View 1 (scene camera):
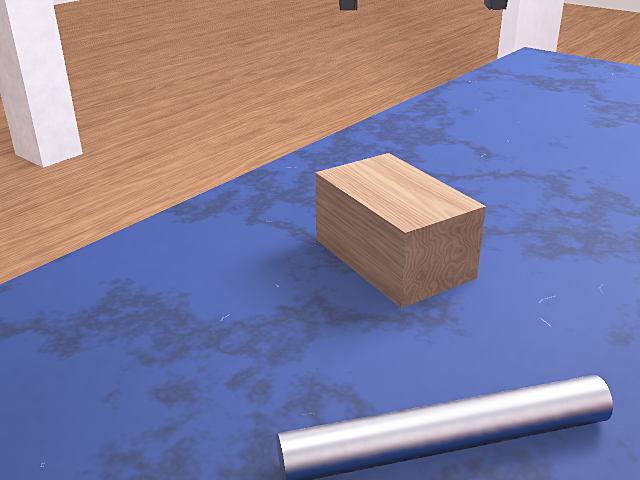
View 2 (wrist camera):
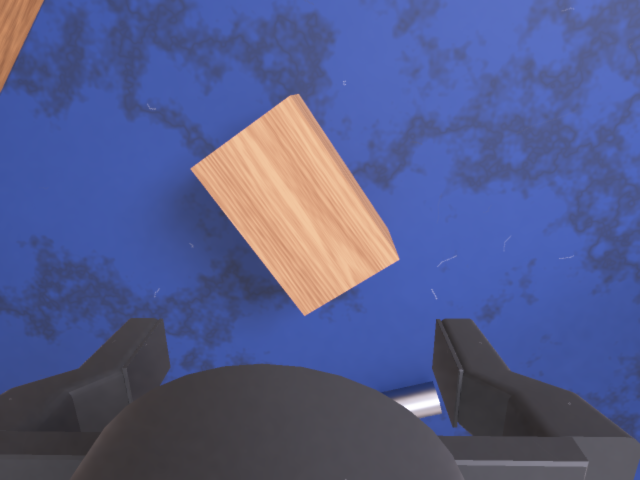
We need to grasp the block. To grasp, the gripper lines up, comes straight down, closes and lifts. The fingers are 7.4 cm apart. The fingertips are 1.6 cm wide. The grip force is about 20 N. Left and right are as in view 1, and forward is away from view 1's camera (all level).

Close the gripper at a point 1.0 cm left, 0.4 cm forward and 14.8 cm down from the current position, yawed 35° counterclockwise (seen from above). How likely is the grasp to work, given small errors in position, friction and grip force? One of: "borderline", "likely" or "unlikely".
likely
